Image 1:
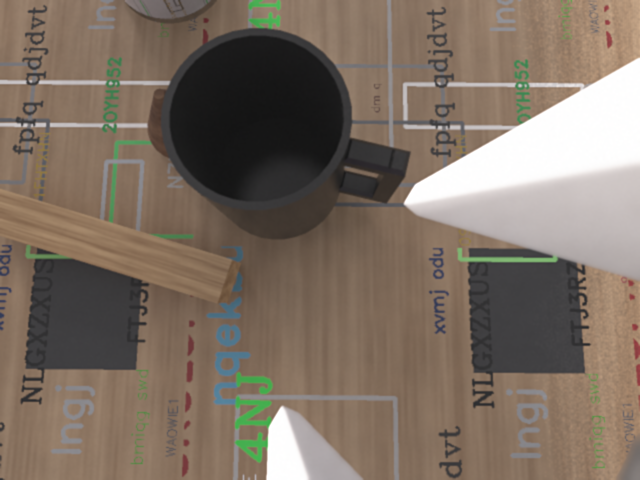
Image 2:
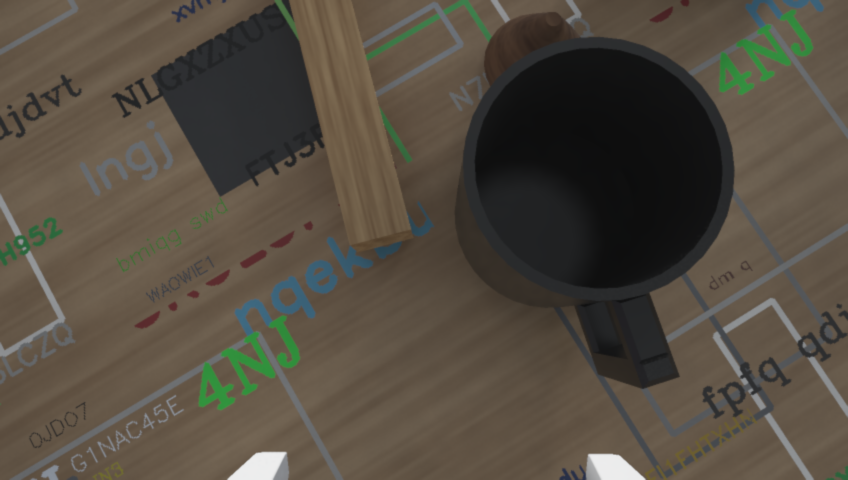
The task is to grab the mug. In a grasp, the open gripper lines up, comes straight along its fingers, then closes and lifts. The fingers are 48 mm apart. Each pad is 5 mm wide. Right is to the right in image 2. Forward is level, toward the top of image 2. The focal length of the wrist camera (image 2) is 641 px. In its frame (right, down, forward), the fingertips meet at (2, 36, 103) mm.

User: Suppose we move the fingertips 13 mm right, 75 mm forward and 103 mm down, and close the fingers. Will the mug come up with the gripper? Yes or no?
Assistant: Yes

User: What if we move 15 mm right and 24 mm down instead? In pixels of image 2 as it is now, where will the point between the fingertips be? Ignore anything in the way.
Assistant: (511, 438)

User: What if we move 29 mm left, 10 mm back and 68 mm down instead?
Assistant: (325, 445)
